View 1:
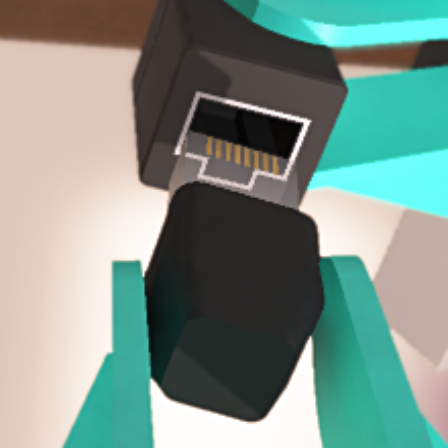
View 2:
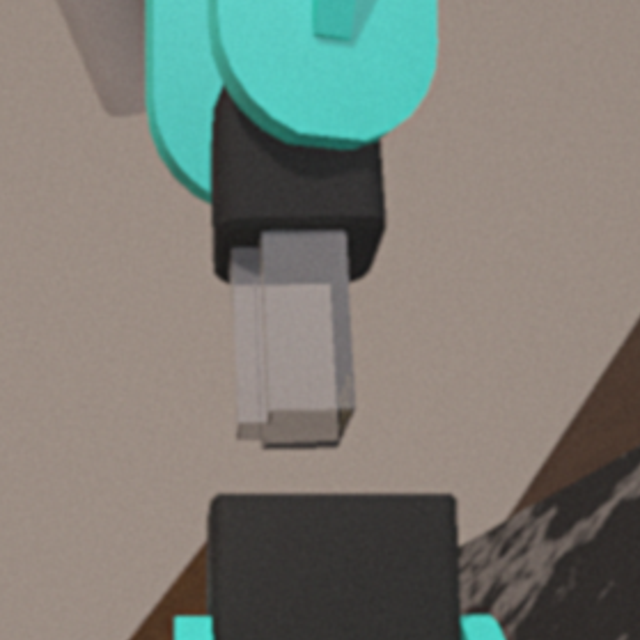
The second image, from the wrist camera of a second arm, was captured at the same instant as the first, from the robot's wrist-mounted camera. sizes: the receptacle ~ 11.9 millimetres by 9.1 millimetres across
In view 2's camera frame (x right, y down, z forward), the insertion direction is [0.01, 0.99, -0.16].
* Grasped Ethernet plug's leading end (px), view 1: (232, 171)
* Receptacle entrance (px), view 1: (242, 136)
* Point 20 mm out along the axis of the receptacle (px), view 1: (265, 242)
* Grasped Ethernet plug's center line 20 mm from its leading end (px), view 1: (229, 283)
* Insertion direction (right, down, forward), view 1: [-0.04, -0.46, 0.89]
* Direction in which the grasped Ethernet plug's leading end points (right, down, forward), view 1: [0.08, -0.45, 0.89]
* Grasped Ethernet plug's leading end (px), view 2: (306, 432)
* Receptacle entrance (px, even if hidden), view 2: (323, 504)
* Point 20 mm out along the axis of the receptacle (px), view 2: (318, 257)
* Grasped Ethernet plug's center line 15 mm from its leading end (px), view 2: (297, 256)
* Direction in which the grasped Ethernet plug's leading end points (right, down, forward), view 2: [0.03, 0.96, -0.27]
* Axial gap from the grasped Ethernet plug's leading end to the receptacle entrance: 6.0 mm
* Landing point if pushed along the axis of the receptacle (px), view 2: (307, 506)
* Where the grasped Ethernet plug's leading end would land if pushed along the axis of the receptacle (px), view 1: (226, 142)

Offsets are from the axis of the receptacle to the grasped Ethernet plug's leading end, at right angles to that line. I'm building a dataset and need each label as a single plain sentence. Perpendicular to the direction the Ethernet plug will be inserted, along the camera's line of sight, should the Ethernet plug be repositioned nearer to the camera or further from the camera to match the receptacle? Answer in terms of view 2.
It should be repositioned nearer to the camera.

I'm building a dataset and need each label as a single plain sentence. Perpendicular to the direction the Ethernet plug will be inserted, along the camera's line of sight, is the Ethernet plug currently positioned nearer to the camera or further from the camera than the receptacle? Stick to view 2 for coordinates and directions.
It is positioned further from the camera.

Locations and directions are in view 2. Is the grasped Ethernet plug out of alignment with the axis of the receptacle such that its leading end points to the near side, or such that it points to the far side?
Near side

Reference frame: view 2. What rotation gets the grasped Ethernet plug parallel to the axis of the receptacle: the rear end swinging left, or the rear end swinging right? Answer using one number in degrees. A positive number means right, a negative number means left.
2

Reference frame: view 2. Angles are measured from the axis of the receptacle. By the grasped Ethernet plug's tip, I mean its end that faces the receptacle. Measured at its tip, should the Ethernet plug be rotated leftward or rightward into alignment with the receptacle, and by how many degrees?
Leftward, 2°

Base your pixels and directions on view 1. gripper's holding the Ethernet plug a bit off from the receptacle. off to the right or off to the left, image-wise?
to the left
